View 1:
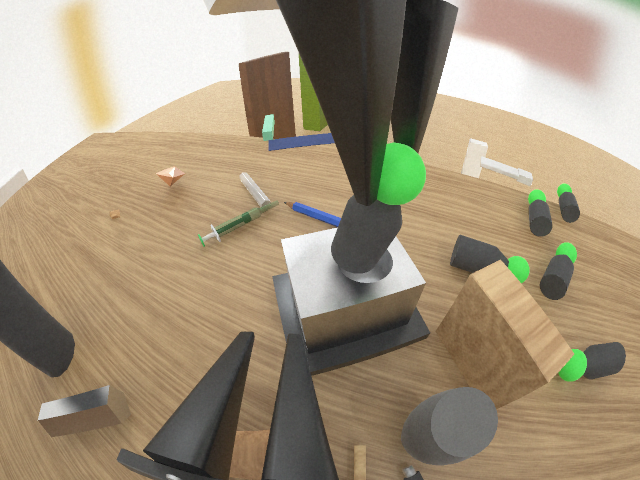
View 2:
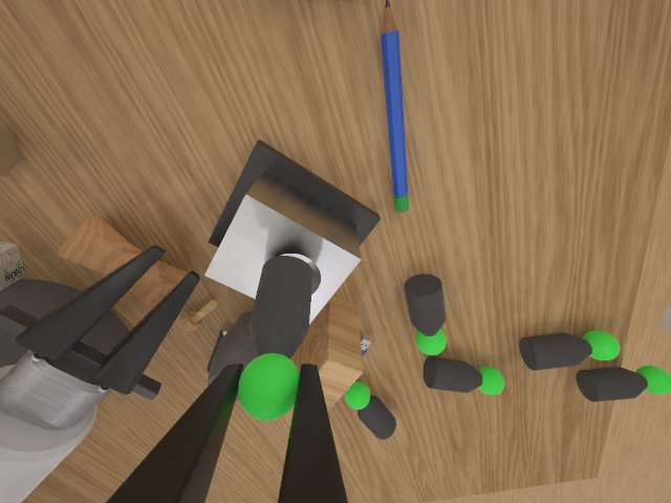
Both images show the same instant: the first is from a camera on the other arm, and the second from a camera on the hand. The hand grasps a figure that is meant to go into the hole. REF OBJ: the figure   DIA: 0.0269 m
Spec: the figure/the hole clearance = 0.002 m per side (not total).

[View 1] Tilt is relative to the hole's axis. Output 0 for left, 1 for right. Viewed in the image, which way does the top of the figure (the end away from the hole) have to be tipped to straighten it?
0

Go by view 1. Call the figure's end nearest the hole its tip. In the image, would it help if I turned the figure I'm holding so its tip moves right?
Yes

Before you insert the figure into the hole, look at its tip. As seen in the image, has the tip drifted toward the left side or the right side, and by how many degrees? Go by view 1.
The left side, 14 degrees

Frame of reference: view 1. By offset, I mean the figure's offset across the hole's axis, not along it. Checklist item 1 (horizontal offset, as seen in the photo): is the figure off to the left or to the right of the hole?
Left

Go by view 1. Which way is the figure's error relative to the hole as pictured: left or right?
Left

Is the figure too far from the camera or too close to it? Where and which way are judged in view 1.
Too far from the camera, by 1.8 mm.

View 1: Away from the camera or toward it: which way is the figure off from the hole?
away

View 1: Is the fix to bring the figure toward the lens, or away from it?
Toward the lens, 1.8 mm.

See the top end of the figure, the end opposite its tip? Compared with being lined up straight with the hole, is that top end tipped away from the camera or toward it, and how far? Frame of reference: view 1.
Toward the camera, 9 degrees.

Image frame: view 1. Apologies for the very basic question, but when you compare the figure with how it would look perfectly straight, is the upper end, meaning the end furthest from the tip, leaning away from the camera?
No
